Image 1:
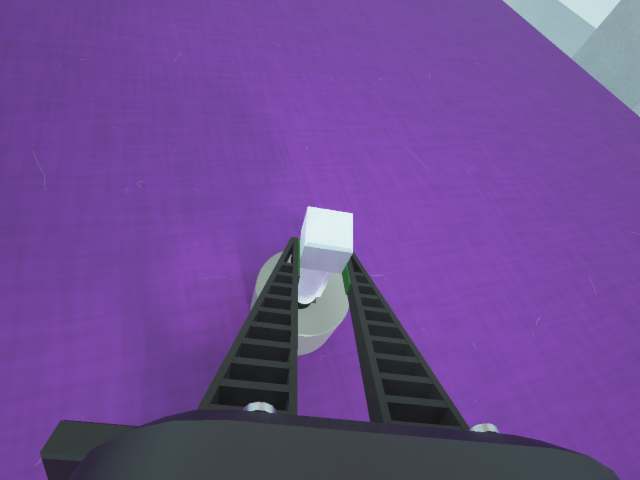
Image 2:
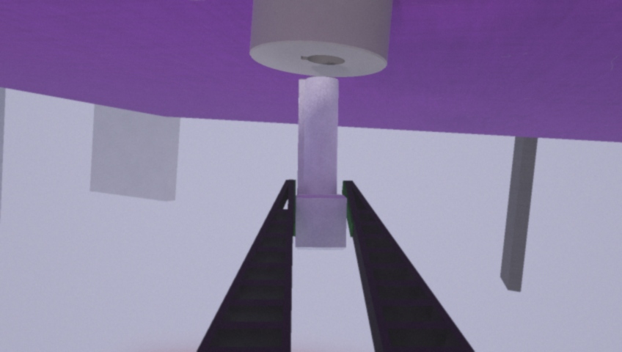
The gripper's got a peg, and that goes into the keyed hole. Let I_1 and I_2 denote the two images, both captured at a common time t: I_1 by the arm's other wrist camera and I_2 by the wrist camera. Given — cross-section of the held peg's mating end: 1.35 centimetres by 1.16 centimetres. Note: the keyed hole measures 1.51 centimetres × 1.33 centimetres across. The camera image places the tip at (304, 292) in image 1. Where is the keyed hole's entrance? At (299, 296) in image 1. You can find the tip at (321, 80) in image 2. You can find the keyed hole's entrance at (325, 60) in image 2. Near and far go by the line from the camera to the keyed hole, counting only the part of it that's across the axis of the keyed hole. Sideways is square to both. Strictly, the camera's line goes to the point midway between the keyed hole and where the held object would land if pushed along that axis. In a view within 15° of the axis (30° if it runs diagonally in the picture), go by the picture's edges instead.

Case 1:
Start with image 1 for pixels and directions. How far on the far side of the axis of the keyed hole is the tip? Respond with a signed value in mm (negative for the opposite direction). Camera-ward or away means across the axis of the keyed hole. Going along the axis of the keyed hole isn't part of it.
-1

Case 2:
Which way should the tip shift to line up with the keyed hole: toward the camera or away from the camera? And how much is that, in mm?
away, 1 mm

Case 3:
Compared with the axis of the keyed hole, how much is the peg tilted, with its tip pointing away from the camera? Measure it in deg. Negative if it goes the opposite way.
5

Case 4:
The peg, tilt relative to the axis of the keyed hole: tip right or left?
right

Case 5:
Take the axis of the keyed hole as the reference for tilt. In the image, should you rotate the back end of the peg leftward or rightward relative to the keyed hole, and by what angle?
Rightward, 2°
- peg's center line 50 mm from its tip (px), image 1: (326, 237)
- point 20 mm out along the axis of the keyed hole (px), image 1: (308, 276)
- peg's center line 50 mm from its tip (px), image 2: (319, 226)
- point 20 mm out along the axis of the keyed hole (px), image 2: (320, 118)
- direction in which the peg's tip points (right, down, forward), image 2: [0.02, -1.00, 0.02]
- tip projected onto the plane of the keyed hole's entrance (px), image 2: (323, 59)
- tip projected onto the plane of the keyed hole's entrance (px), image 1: (301, 298)
